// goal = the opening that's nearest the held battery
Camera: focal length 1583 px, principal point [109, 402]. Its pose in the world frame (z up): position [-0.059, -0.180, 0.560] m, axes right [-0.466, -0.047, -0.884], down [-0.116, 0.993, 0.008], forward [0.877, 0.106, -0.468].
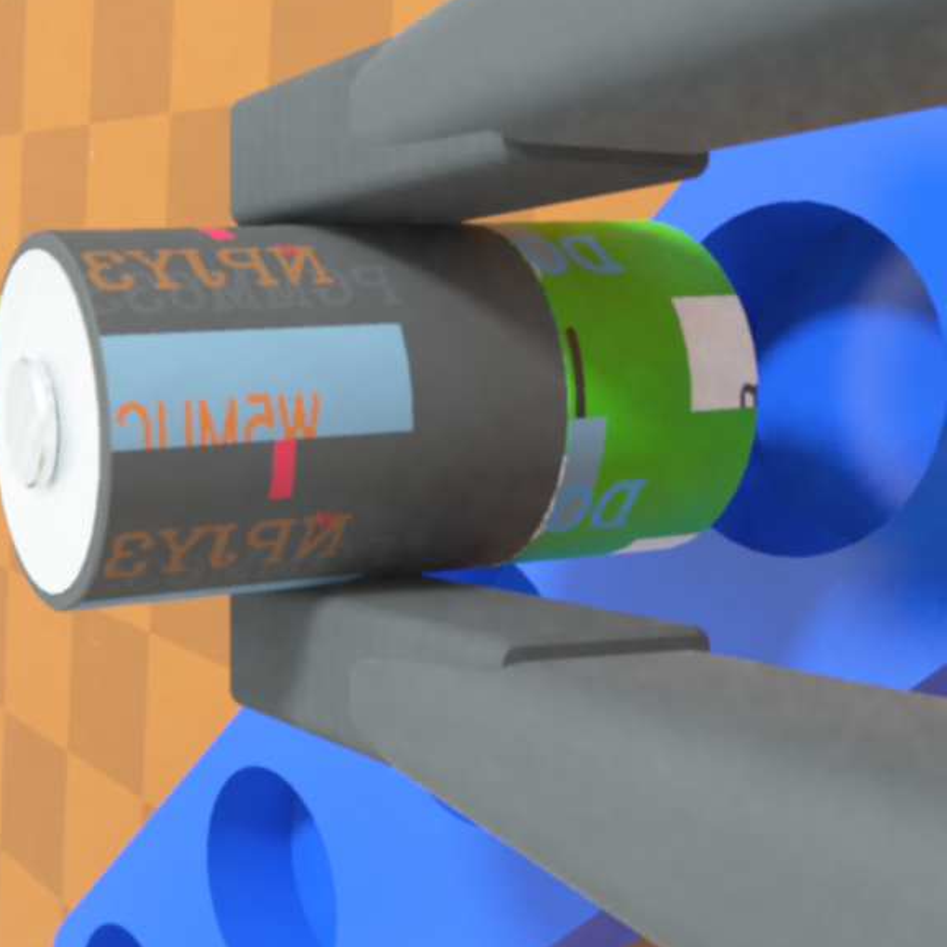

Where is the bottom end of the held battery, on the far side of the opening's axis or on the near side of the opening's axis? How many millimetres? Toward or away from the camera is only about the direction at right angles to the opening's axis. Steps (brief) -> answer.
Leading end at [642, 384], opening at [781, 379]
Gap along the axis ≈ 11.0 mm
Pushed straight in, it lands at [739, 384]
Its miss has a component of 42.1 px to the far side
Scale that way ≈ 10.23 px/mm
Offset = 42.1 / 10.23 = 4.1 mm
Final answer: 4.1 mm to the far side

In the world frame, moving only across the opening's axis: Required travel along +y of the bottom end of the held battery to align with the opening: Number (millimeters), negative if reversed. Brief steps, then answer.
Move toward the bottom of the picture ≈ -0.4 mm, along [-0.11, 0.99, 0.00]
Move to the far side ≈ -4.1 mm, along [0.99, 0.11, 0.00]
y: -0.4 × 0.99 + -4.1 × 0.11 = -0.8 mm
Final answer: -0.8

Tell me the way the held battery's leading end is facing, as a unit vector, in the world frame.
[-0.13, -0.06, -0.99]

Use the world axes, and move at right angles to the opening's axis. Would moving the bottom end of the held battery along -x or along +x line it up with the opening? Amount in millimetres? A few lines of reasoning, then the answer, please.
Move toward the bottom of the picture ≈ -0.4 mm, along [-0.11, 0.99, 0.00]
Move to the far side ≈ -4.1 mm, along [0.99, 0.11, 0.00]
x: -0.4 × -0.11 + -4.1 × 0.99 = -4.0 mm
Final answer: 4.0 mm -x

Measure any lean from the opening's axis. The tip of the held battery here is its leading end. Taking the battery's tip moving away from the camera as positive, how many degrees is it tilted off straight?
-8°

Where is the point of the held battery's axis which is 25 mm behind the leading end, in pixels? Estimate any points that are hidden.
[363, 401]

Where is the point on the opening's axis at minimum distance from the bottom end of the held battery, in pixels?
[683, 379]

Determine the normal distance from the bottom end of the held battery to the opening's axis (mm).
4.1
